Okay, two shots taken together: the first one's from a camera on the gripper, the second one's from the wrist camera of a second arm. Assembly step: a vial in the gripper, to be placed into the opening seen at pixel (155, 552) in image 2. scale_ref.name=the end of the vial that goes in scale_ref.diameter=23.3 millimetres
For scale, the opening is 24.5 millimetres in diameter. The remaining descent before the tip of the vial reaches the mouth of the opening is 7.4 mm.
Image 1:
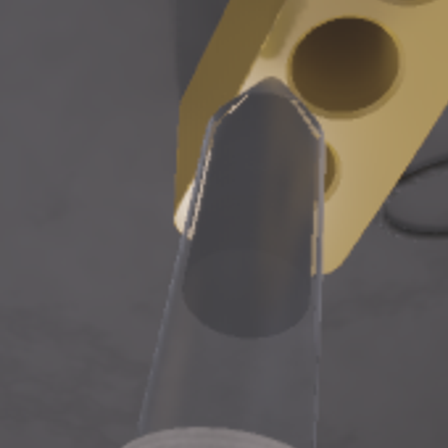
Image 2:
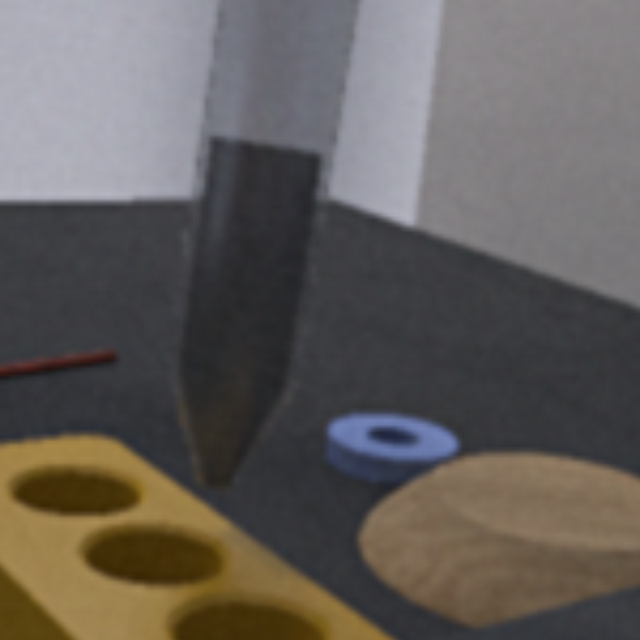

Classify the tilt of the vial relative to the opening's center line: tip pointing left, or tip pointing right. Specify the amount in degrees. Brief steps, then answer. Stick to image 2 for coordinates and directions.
Tip at (214, 488)
50 mm back along its center line: (256, 216)
If it were straight, that would be at (237, 218)
The difference has a component of 19.8 px right
At about 5.77 px/mm, that's 19.8 / 5.77 = 3.4 mm
Its back end leans asin(3.4 / 50) = 4° that way, so its tip points left
So: left, 4°
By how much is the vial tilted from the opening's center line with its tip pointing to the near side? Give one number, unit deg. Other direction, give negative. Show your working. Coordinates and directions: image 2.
If it were straight, the vial would be seen about 68° from end-on
It's seen about 74° from end-on
Its back end leans 74 - 68 = 6° to the far side, so its tip points to the near side
So: 6
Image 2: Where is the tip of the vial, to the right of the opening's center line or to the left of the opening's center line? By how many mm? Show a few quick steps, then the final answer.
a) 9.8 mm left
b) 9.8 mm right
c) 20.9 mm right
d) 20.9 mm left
Tip at (214, 488), opening at (155, 552)
Gap along the axis ≈ 7.4 mm
Pushed straight in, it lands at (211, 524)
Its miss has a component of 54.2 px right
Scale that way ≈ 5.54 px/mm
Offset = 54.2 / 5.54 = 9.8 mm
So: b
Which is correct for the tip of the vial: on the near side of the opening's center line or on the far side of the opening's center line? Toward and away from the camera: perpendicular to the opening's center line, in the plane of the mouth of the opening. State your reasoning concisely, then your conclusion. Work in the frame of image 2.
Image 2: tip at (214, 488), opening at (155, 552)
Image 1: tip at (271, 88), opening at (346, 69)
Let g be the gap along the axis, d the offset away from image 2's camera, and s the offset to the right in image 2
s ≈ 9.8 mm
In image 2 it looks 12.5 mm out along the axis: 0.91 g + 0.41 d - 0.01 s = 12.5
In image 1 it looks -16.5 mm across the axis (right is positive): -0.95 d - 0.31 s = -16.5
Solving: g = 7.5 mm, d = 14.2 mm
So: far side
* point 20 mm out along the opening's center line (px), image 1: (359, 118)
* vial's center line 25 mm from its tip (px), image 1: (263, 156)
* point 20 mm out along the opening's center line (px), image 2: (162, 446)
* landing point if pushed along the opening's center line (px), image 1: (269, 70)
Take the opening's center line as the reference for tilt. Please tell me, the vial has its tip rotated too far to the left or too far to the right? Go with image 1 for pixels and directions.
Too far to the right.
